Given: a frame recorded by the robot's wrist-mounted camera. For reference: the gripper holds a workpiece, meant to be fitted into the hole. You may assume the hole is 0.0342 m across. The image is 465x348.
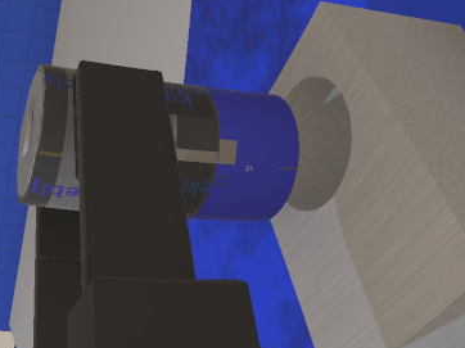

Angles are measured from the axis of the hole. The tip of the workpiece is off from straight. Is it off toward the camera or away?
toward
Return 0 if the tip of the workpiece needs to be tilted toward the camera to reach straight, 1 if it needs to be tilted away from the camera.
1
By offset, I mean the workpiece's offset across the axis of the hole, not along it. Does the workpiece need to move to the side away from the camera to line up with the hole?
No
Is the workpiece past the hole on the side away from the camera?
Yes
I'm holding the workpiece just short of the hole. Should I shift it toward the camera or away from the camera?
I should shift it toward the camera.
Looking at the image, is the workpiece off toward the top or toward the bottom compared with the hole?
It's off toward the bottom of the image.
